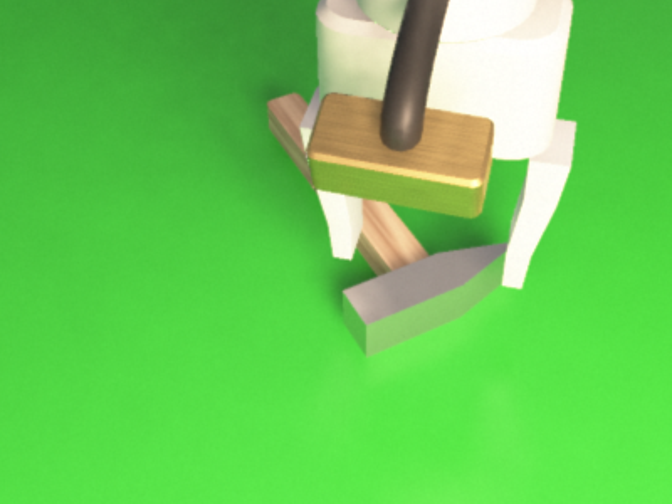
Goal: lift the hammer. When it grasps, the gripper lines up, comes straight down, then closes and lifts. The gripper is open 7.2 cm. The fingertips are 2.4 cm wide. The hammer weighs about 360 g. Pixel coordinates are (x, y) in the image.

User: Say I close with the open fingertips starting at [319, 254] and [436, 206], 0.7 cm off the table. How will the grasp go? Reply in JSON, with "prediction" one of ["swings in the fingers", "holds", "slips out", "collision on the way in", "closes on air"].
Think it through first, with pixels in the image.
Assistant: Way in: clear.
The fingers overlap it by 1.1 cm from their tips.
Width at the pads: 2.2 cm
Once gripped, the pads press on it head-on.
Weight: about 360 g
Center of mass: [413, 284], 4.5 cm horizontally from the middle of where it's gripped
The pads can hold that.
Answer: {"prediction": "holds"}
